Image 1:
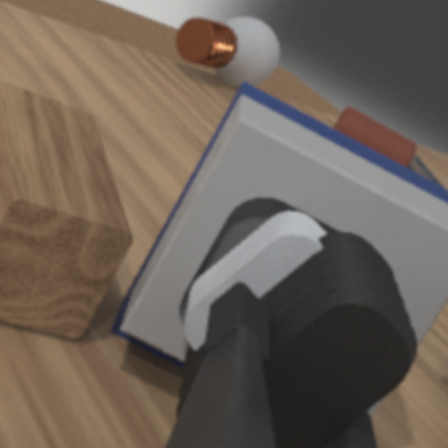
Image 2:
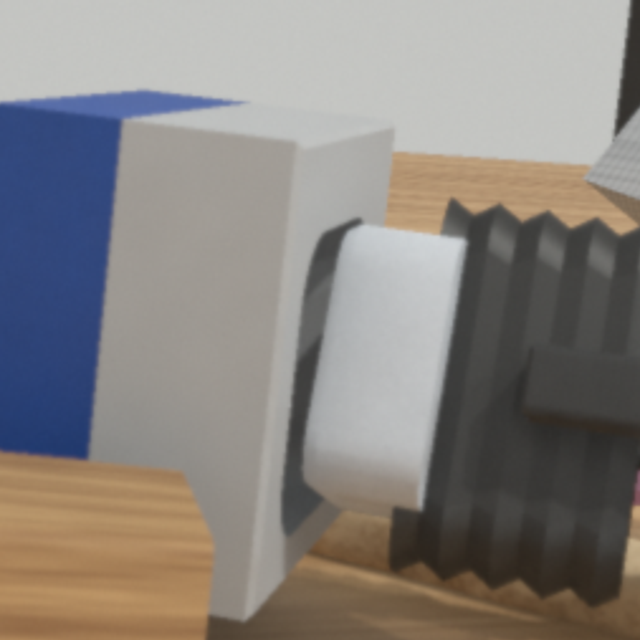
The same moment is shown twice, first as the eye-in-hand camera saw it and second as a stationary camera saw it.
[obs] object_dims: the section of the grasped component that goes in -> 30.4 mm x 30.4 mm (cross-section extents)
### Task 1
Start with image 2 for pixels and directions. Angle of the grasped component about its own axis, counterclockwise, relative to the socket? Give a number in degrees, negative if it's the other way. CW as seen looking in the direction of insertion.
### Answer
-20
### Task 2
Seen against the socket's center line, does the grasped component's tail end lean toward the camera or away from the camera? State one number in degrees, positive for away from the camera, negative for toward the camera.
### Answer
1
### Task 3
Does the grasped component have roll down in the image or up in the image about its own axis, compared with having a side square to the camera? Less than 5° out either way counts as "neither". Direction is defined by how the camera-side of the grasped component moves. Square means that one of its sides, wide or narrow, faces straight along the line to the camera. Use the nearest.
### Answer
Up
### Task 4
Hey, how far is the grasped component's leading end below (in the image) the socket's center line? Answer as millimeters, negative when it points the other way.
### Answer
-0.5
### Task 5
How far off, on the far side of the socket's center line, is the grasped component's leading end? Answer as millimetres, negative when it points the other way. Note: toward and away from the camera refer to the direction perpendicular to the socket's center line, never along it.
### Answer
0.5
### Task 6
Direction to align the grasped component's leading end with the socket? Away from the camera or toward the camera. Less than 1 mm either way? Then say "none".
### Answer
none
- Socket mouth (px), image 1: (282, 295)
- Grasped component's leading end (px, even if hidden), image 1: (286, 299)
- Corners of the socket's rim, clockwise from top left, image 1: (247, 182), (403, 264), (316, 403), (165, 326)
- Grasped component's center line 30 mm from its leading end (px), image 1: (292, 384)
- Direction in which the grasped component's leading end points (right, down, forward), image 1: [0.03, -0.23, 0.97]
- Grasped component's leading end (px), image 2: (340, 369)
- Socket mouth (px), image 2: (325, 370)
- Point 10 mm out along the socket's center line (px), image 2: (410, 384)
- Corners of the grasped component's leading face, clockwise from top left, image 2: (345, 219), (377, 276), (336, 506), (297, 476)
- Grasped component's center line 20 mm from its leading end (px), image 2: (511, 397)
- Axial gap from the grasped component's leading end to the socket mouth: 1.6 mm
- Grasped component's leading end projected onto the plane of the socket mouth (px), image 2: (327, 367)
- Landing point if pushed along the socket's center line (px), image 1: (286, 295)
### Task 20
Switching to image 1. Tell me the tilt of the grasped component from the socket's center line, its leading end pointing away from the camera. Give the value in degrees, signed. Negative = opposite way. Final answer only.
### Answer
-1
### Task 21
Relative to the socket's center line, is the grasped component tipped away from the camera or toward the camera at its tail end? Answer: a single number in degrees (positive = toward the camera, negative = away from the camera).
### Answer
-1
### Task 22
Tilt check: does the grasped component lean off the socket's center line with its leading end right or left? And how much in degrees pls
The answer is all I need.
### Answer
0°
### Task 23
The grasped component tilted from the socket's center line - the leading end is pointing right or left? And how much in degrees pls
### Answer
0°
